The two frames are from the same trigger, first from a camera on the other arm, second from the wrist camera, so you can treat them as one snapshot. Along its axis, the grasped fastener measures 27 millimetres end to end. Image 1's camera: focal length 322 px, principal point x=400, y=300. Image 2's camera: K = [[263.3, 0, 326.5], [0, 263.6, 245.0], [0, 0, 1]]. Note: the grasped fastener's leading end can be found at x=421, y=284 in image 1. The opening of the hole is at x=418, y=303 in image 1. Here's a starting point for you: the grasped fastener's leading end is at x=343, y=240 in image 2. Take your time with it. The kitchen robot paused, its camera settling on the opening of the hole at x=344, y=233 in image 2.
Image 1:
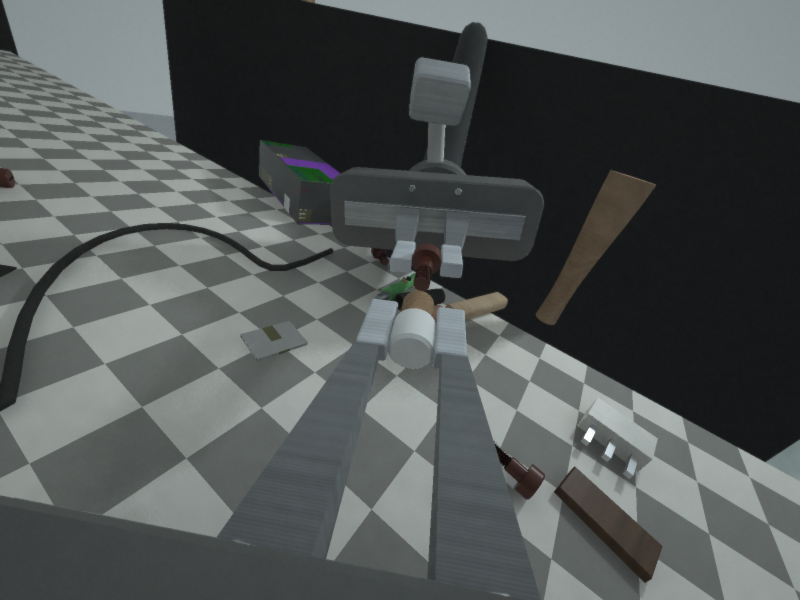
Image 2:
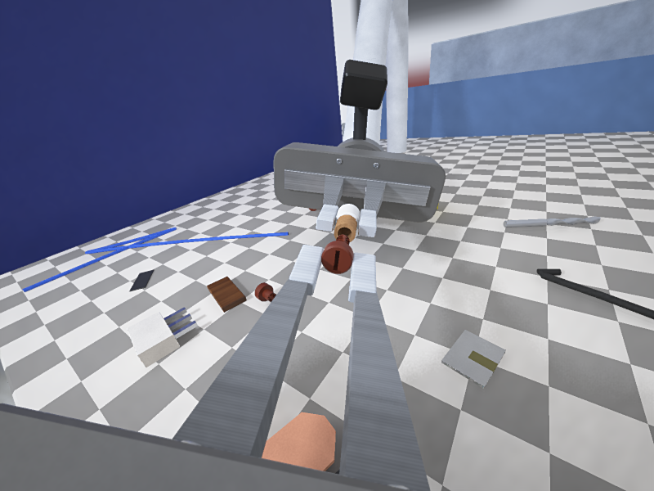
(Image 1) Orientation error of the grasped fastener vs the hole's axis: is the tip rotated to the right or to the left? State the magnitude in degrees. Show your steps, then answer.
Tip at x=421, y=284
20 mm back along its center line: x=426, y=262
If it were straight, that would be at x=424, y=266
The difference has a component of 1.0 px to the right
At about 1.94 px/mm, that's 1.0 / 1.94 = 0.5 mm
Its rear end leans asin(0.5 / 20) = 1° that way, so its tip points to the left
=> 1° left

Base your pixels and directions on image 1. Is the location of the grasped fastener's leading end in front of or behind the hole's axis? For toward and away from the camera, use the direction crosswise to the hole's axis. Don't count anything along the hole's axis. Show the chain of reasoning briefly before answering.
Image 1: tip at x=421, y=284, hole at x=418, y=303
Image 2: tip at x=343, y=240, hole at x=344, y=233
Let g be the gap along the axis, d the offset away from image 1's camera, and s the offset to the right in image 1
s ≈ -0.2 mm
In image 1 it looks 9.0 mm out along the axis: 0.54 g - 0.84 d = 9.0
In image 2 it looks 4.1 mm out along the axis: 0.44 g + 0.89 d + 0.11 s = 4.1
Solving: g = 13.5 mm, d = -2.0 mm
=> In front

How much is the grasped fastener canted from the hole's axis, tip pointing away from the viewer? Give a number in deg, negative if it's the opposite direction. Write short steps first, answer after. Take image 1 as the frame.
Tip at x=421, y=284
20 mm back along its center line: x=426, y=262
If it were straight, that would be at x=424, y=266
The difference has a component of 4.0 px toward the viewer
At about 1.76 px/mm, that's 4.0 / 1.76 = 2.3 mm
Its rear end leans asin(2.3 / 20) = 7° that way, so its tip points away from the viewer
=> 7
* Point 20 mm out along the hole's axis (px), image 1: x=422, y=282
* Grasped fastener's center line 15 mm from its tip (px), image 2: x=339, y=251
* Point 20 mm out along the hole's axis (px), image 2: x=341, y=249
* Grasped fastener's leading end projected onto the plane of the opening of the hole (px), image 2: x=345, y=230
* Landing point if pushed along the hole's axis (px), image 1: x=418, y=299
